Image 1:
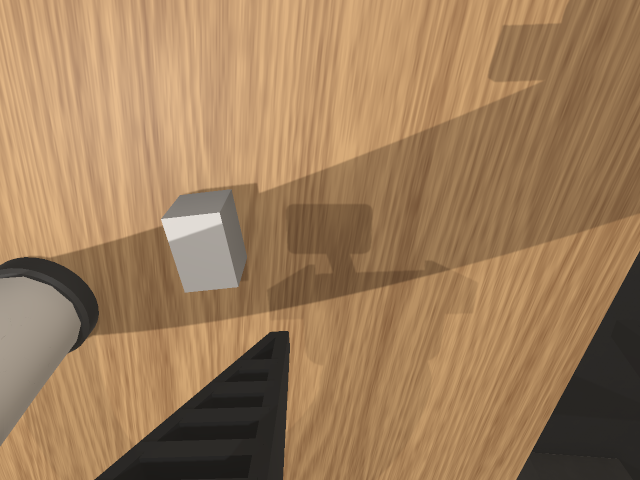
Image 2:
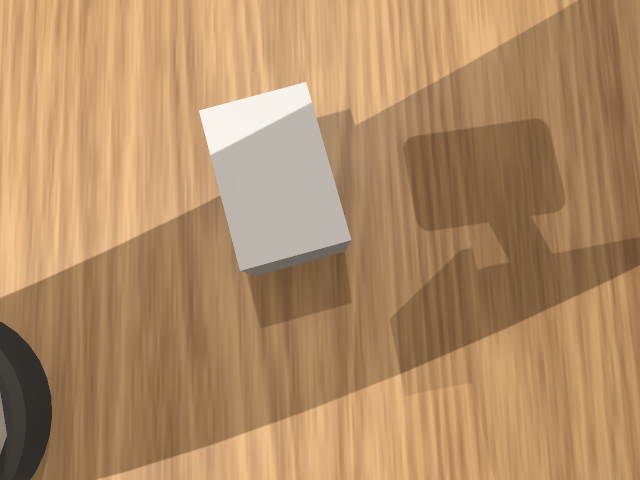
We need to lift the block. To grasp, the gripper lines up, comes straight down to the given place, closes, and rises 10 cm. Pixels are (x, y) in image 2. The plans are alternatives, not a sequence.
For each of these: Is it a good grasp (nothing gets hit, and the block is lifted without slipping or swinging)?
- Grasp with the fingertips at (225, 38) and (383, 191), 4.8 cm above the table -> No
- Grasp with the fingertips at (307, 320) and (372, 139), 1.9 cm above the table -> No
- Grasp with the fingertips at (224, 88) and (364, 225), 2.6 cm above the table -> No
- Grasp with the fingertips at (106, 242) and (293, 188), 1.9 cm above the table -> No
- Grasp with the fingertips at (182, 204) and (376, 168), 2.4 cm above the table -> Yes
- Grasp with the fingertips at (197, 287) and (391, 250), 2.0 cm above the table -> Yes
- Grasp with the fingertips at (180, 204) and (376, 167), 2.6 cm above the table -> Yes
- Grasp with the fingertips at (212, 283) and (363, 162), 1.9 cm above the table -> Yes
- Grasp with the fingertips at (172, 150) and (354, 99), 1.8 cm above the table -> Yes
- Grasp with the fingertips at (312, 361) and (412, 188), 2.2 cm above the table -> No
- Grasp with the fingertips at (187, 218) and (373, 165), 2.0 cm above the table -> Yes
